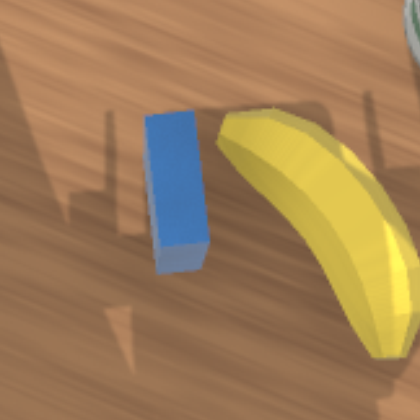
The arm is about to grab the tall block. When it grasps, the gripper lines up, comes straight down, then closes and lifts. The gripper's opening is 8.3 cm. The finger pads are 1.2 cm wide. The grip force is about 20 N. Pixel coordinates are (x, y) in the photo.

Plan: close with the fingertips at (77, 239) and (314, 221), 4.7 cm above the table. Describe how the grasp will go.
It's held firmly, and lifts cleanly.
